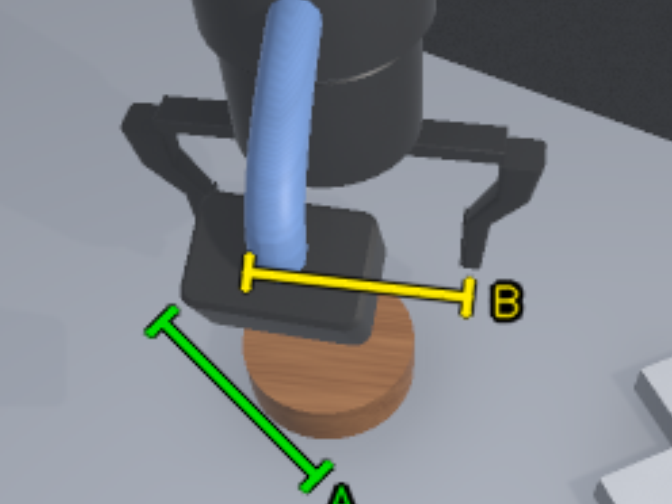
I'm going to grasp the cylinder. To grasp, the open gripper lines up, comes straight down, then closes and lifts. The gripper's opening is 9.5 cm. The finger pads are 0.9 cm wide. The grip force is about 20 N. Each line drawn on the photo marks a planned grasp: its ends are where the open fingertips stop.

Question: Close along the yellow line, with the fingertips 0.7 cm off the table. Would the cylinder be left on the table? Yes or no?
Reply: Yes
